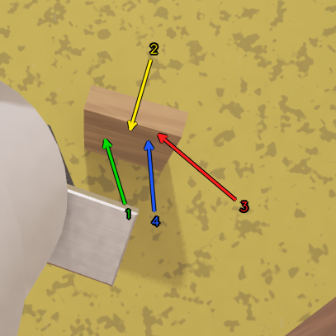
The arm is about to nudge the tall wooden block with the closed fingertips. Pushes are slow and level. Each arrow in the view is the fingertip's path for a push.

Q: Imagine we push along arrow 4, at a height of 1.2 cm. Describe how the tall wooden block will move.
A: It slides, and turns counterclockwise by about 35° (seen from above).

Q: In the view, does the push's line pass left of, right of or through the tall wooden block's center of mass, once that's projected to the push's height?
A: Right of it

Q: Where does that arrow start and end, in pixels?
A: From (154, 210) to (148, 142)
